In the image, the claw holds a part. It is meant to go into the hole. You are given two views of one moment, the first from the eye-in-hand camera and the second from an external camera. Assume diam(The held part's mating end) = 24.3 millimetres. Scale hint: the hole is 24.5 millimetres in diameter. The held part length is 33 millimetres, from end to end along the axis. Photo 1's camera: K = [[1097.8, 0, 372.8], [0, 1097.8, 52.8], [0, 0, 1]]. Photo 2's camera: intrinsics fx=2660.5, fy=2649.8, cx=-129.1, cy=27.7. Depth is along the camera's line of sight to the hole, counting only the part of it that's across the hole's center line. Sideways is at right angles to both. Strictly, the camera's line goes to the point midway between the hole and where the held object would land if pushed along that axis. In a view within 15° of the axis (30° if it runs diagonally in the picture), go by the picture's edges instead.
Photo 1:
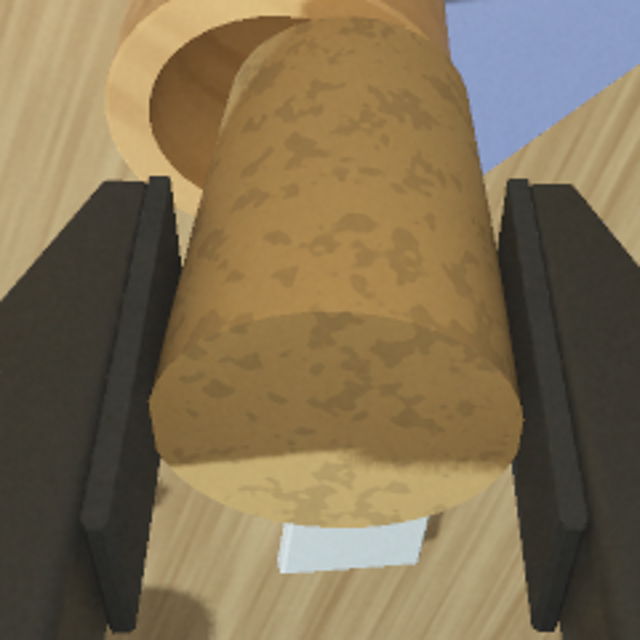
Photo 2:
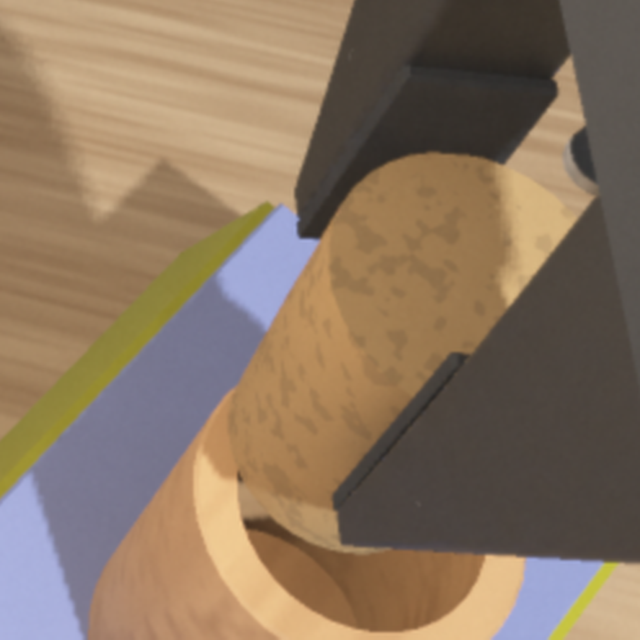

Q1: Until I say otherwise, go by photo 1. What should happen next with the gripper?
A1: Shift the part 0.0063 m left and 0.0017 m farther from the camera. Then guide it straight in.
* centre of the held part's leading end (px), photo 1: [349, 113]
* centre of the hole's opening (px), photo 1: [281, 120]
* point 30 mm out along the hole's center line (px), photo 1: [260, 402]
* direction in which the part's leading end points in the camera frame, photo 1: [0.01, -0.62, 0.79]
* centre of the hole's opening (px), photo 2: [362, 508]
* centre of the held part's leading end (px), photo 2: [340, 442]
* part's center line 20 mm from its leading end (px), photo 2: [418, 351]
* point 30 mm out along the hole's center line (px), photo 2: [488, 362]
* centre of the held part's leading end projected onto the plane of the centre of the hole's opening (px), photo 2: [339, 445]
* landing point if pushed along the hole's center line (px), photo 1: [349, 109]
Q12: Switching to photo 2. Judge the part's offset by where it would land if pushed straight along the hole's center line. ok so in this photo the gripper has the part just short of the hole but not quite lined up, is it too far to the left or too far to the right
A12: too far to the left
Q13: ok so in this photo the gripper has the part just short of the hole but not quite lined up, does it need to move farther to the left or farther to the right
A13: farther to the right
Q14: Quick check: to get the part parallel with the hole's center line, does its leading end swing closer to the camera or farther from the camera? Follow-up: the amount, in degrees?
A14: 2° closer
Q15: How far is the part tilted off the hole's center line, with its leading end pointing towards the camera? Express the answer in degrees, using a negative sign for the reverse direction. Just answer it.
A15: -2
